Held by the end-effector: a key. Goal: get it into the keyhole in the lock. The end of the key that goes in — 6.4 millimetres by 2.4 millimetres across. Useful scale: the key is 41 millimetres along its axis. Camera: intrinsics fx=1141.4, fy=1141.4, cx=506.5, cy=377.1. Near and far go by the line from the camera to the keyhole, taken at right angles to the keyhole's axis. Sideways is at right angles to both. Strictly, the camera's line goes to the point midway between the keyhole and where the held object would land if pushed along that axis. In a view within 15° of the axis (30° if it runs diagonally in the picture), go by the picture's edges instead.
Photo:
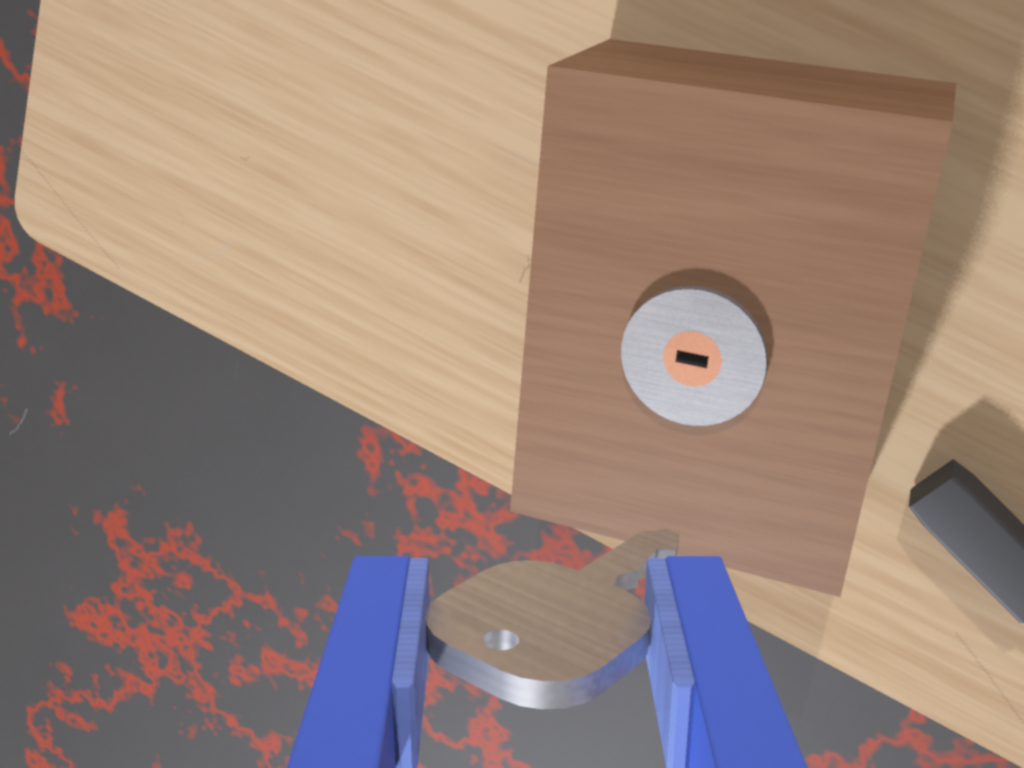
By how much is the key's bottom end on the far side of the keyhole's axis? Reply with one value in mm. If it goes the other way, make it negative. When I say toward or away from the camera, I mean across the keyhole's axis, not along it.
-15
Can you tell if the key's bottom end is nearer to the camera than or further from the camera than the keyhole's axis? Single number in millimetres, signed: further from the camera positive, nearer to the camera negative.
-15
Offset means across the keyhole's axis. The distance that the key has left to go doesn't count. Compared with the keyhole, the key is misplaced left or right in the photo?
Right
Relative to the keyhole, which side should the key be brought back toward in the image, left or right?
Left
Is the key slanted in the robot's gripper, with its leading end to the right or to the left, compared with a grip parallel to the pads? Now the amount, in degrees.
39.1° right
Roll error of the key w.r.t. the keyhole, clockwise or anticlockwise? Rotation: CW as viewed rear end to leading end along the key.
Anticlockwise
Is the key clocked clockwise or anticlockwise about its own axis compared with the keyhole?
Anticlockwise
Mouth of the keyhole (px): (692,359)
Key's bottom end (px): (672,539)
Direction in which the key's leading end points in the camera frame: [0.63, -0.24, 0.74]
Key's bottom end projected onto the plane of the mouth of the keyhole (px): (772,321)
